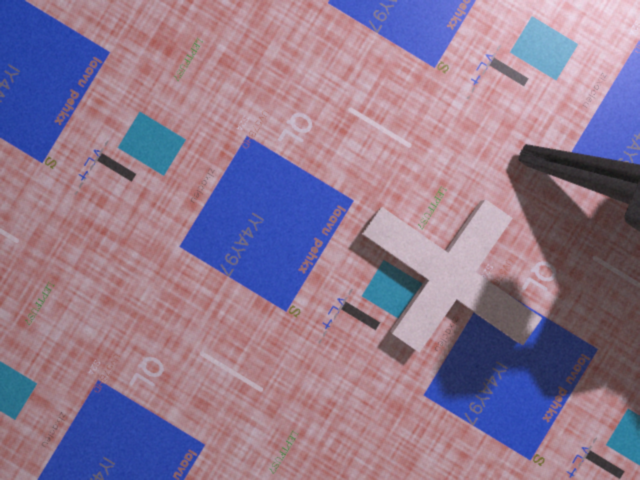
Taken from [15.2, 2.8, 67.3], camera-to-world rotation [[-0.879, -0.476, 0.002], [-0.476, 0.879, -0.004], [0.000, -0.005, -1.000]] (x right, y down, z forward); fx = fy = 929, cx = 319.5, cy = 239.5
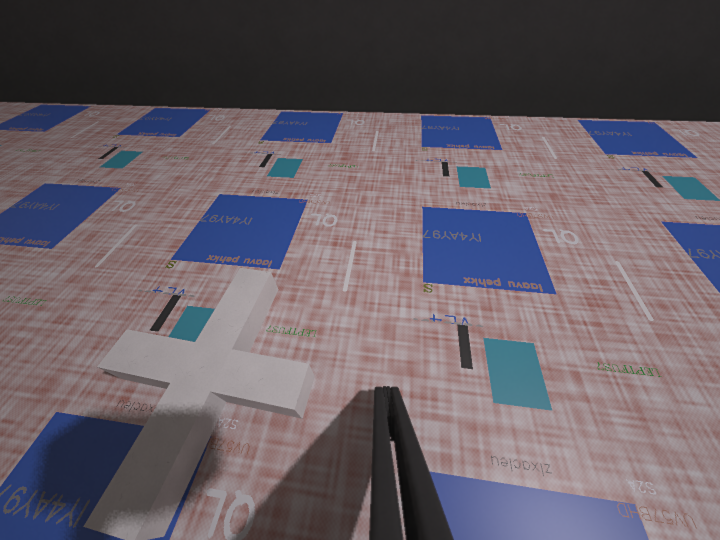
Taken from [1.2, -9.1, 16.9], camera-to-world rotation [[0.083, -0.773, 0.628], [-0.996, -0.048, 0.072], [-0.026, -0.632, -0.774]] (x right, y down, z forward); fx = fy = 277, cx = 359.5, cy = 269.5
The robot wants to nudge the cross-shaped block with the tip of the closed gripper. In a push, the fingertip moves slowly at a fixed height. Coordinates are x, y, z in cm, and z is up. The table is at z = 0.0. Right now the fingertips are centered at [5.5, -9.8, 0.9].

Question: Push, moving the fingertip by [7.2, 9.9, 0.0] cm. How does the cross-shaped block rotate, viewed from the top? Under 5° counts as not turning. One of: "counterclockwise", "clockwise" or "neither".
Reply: counterclockwise
